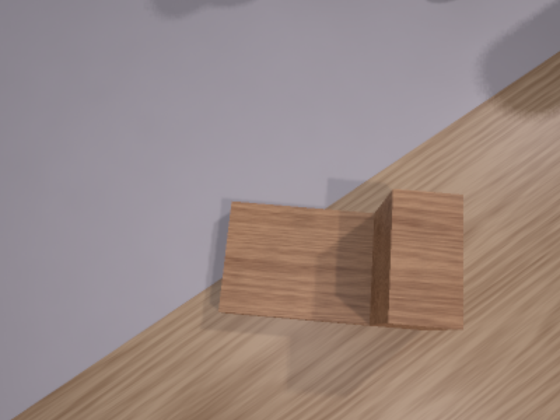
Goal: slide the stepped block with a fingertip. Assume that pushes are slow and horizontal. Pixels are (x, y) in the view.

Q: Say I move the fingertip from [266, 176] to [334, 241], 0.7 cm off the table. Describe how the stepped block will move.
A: It slides, and turns counterclockwise by about 25° (seen from above).
